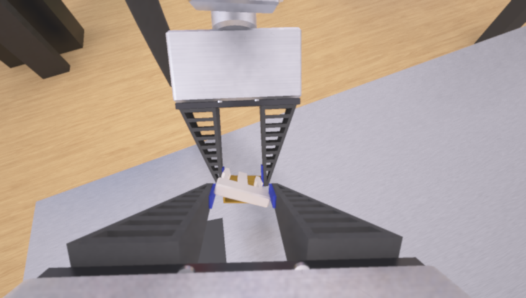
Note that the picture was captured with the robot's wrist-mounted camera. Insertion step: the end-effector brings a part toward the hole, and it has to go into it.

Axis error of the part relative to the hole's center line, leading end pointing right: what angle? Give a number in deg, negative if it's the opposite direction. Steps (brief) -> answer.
Leading end at (242, 174)
30 mm back along its center line: (242, 188)
If it were straight, that would be at (241, 198)
The difference has a component of 0.8 px right
At about 1.39 px/mm, that's 0.8 / 1.39 = 0.6 mm
Its rear end leans asin(0.6 / 30) = 1° that way, so its leading end points left
Answer: -1
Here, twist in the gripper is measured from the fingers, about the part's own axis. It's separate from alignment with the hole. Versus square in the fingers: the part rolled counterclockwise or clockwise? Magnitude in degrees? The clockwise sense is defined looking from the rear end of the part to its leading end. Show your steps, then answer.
Across its leading end, its midline runs from (225, 170) to (258, 179)
Square in the fingers, that would run from (224, 174) to (259, 174)
So it's rolled about 16° clockwise
Answer: 16 degrees clockwise
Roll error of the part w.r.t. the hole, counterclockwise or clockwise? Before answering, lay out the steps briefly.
Across its leading end, its midline runs from (225, 170) to (258, 179)
Matched to the hole, that would run from (224, 174) to (259, 174)
So it's rolled about 16° clockwise
Answer: clockwise
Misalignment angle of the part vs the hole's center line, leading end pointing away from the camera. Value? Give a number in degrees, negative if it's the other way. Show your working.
If it were straight, the part would be seen about 35° from end-on
It's seen about 19° from end-on
Its rear end leans 35 - 19 = 16° toward the camera, so its leading end points away from the camera
Answer: 16
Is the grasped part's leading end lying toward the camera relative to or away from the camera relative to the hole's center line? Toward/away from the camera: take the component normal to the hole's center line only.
toward
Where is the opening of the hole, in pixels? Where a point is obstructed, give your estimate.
(243, 199)
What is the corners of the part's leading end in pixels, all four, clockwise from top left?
(225, 167), (259, 176), (258, 181), (224, 172)
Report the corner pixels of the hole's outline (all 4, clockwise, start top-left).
(224, 197), (261, 197), (261, 202), (224, 201)
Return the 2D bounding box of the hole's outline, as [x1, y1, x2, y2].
[224, 197, 261, 202]
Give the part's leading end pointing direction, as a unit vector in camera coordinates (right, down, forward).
[-0.07, -0.22, 0.97]
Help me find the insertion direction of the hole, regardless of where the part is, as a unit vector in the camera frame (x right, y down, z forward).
[-0.04, -0.49, 0.87]
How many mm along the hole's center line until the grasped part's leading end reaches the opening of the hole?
4.2 mm
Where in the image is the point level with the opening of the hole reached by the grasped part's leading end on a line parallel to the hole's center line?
(242, 172)
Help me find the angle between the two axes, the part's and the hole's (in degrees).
17
